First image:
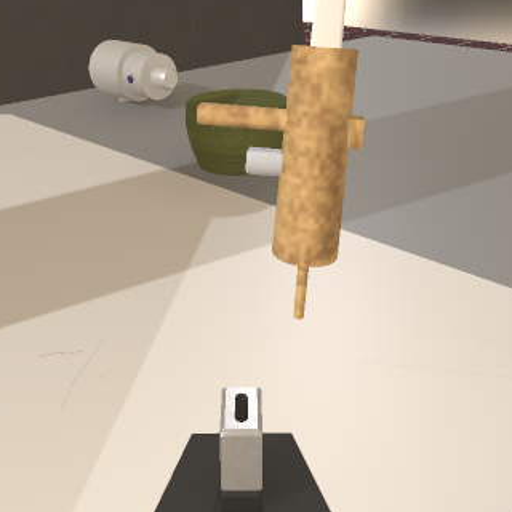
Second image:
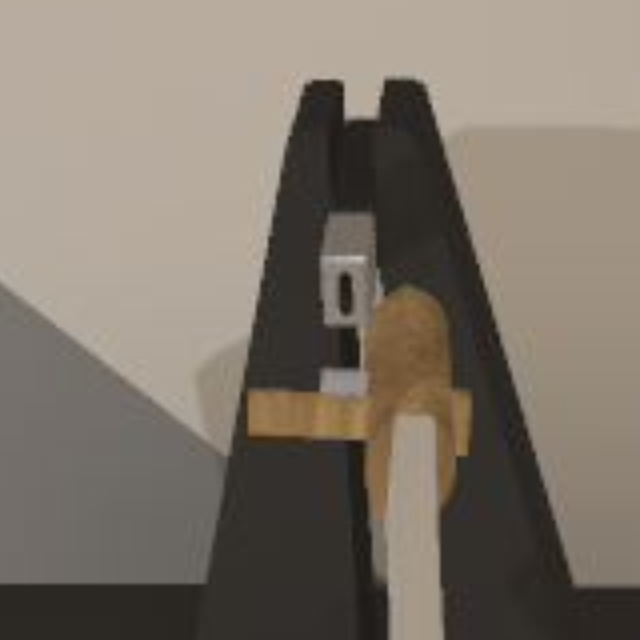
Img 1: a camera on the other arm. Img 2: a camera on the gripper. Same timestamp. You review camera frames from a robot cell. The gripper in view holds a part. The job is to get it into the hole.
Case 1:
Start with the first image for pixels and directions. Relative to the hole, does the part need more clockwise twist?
No.

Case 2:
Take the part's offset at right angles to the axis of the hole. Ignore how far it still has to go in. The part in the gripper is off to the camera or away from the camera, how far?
Away from the camera, 4.0 mm.

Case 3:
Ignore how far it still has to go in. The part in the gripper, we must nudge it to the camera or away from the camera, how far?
To the camera, 4.0 mm.

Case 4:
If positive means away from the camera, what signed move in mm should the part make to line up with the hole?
-4.0 mm

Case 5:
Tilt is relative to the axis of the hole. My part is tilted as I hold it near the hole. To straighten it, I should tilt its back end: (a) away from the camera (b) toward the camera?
b

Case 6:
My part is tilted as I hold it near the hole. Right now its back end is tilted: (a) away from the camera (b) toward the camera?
a

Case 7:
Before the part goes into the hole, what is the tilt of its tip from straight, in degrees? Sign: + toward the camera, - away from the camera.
+9°

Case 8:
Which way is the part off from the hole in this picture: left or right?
right

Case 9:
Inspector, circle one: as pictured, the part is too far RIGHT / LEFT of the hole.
Right

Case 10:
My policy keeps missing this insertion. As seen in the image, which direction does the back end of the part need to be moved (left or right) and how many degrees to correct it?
Left, 4 degrees

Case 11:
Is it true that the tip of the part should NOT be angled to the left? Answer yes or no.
yes
